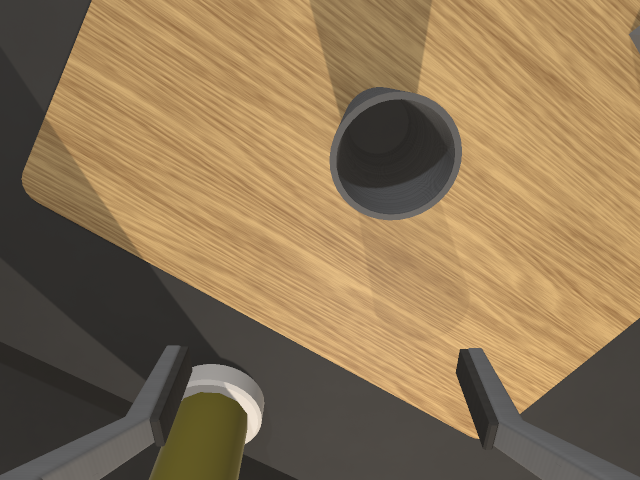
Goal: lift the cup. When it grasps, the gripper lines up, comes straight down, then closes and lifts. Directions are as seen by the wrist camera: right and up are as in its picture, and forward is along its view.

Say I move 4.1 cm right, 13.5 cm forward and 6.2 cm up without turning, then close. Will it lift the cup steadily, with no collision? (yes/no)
no

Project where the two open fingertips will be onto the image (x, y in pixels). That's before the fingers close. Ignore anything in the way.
[326, 191] and [456, 192]
